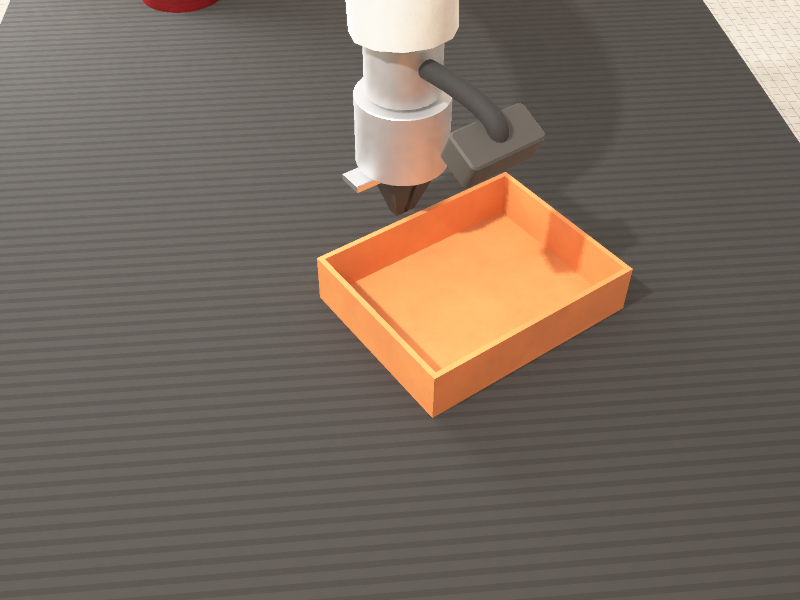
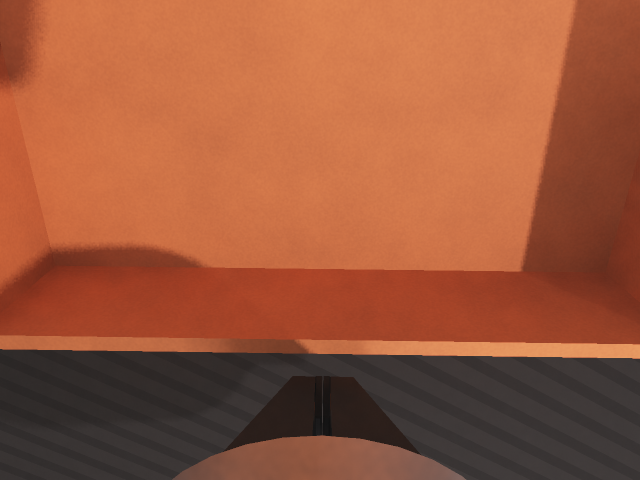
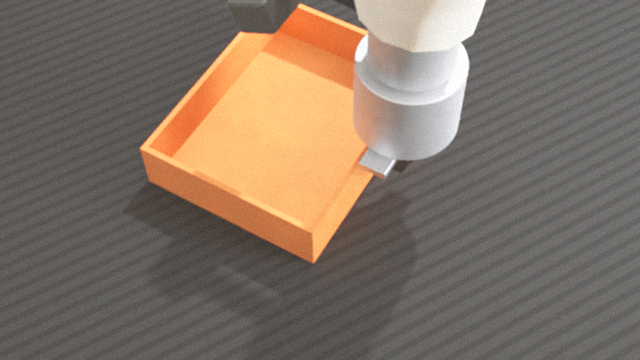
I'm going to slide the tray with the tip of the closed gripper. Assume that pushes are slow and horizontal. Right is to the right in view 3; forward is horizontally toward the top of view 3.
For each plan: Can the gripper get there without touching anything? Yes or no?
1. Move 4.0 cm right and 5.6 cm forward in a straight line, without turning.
Yes
